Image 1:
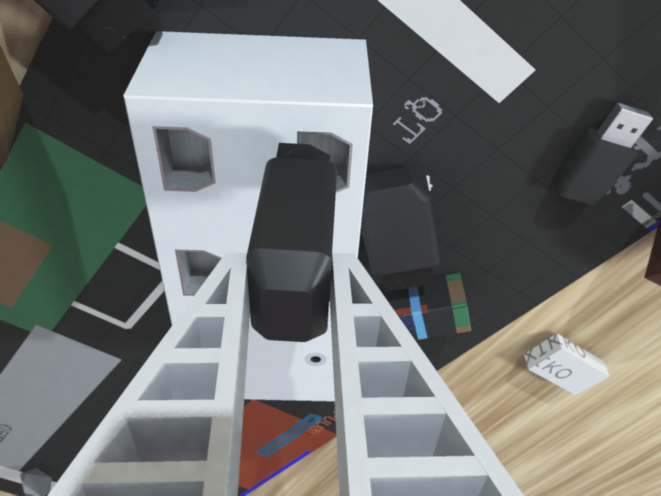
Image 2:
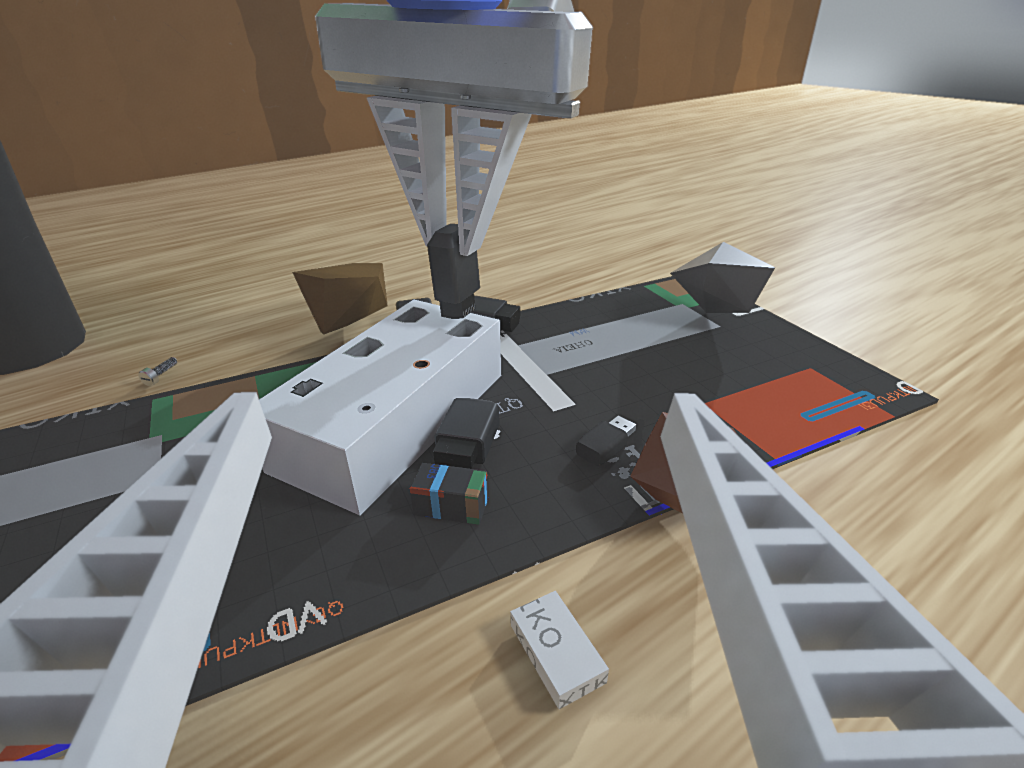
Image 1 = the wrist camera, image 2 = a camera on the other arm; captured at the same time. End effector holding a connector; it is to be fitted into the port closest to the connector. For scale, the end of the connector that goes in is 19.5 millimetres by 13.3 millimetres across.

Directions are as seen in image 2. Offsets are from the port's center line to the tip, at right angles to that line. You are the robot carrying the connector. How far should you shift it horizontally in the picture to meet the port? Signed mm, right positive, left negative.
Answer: +2.8 mm
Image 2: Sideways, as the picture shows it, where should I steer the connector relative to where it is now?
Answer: Further right
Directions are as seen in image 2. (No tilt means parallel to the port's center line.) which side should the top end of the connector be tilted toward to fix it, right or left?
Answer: right
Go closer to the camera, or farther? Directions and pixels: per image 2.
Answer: Closer.
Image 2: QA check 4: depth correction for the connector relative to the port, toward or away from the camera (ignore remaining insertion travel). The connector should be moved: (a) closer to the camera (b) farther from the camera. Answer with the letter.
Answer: a
